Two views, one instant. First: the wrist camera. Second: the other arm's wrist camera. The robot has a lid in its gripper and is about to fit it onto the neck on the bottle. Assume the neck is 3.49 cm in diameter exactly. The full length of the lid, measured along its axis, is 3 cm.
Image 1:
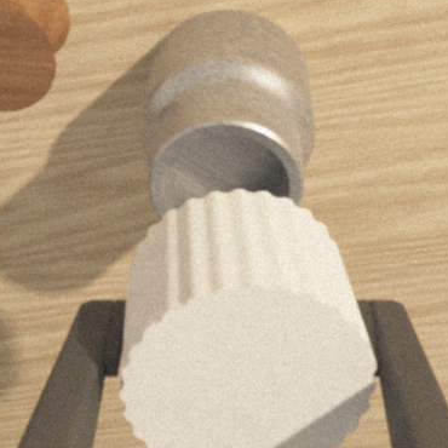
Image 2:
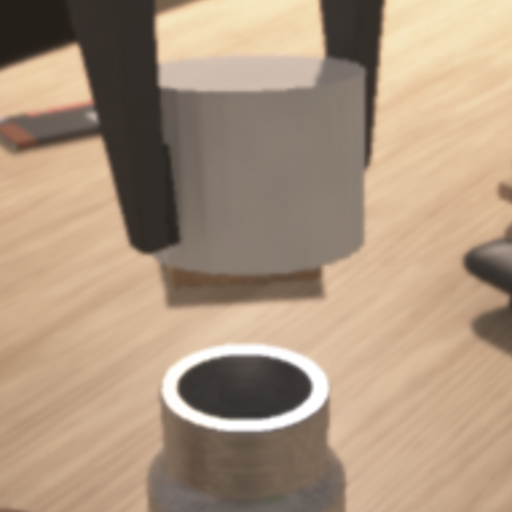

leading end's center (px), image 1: x=235, y=284
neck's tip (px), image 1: x=225, y=189
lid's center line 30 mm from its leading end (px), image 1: x=249, y=389
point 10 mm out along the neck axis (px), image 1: x=225, y=216
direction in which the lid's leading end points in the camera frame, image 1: [-0.08, -0.53, 0.85]
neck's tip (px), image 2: x=245, y=385
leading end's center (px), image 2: x=255, y=242
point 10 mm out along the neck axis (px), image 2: x=244, y=341
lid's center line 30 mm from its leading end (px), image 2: x=247, y=73
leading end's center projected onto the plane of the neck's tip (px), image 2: x=256, y=383
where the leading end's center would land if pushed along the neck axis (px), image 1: x=236, y=193
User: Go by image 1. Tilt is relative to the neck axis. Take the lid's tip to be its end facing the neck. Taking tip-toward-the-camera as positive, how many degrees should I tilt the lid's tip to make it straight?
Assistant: 7 degrees
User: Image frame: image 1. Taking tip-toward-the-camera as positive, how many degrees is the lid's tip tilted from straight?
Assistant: -7 degrees
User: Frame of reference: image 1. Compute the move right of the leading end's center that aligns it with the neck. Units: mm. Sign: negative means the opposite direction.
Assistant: -2.4
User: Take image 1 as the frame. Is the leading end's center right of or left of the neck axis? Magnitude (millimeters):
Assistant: right, 2.4 mm
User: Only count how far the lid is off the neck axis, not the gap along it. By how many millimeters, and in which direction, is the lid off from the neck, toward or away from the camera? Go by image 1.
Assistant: 0.9 mm away from the camera
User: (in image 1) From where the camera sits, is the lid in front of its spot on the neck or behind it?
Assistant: behind
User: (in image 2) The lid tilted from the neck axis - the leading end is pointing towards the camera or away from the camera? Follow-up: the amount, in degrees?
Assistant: towards, 8°
